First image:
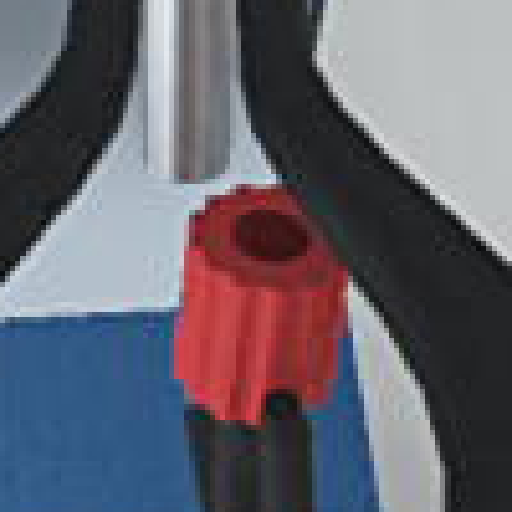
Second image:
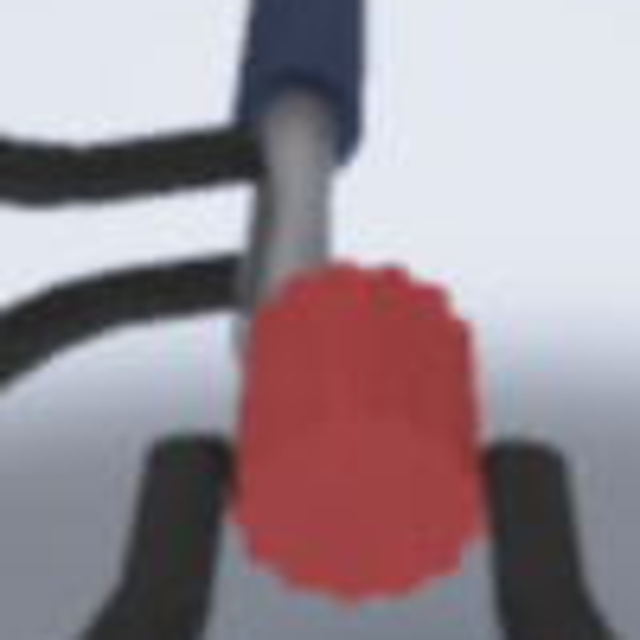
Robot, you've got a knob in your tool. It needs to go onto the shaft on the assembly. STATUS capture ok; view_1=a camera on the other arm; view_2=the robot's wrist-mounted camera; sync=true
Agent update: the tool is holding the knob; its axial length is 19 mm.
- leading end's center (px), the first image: [270, 235]
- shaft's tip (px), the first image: [187, 158]
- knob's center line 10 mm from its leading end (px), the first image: [260, 305]
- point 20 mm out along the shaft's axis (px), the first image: [185, 312]
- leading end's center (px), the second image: [359, 352]
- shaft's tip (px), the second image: [278, 344]
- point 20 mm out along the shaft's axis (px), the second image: [267, 478]
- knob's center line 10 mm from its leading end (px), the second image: [358, 432]
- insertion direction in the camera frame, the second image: [-0.01, -0.54, 0.84]
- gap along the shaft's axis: 16.8 mm
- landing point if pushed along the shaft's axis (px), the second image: [361, 247]
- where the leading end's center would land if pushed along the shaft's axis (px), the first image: [275, 109]
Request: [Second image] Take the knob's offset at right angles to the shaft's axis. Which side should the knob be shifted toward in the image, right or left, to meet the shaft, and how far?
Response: Left, 6.9 mm
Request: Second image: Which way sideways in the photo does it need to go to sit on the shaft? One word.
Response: left
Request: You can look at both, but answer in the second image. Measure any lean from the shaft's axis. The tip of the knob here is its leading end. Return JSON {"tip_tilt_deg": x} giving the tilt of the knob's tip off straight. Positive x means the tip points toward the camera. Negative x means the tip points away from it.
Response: {"tip_tilt_deg": 4}
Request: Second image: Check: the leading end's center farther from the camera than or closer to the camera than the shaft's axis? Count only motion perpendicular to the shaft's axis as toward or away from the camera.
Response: closer
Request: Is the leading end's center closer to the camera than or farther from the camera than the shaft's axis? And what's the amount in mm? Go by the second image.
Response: 10.8 mm closer
